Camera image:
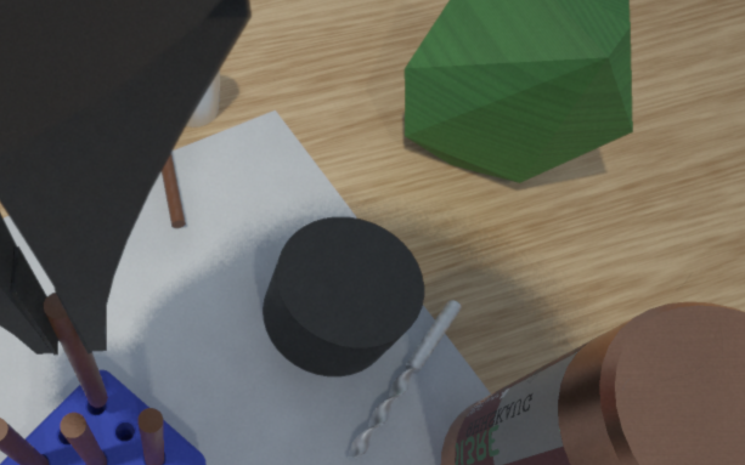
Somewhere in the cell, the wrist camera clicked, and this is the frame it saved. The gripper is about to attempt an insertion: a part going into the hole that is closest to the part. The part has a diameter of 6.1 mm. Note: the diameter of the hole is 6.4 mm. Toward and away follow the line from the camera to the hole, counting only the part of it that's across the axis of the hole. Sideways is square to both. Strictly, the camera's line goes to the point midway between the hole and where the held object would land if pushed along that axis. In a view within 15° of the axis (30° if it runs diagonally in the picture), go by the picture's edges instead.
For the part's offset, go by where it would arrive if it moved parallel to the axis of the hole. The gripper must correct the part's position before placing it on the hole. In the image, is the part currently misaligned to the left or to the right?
To the right

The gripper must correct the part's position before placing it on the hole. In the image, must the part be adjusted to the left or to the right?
To the left

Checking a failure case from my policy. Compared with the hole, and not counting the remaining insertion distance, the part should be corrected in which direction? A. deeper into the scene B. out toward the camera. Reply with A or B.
A

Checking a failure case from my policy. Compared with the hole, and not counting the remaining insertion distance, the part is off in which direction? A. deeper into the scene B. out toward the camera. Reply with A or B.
B
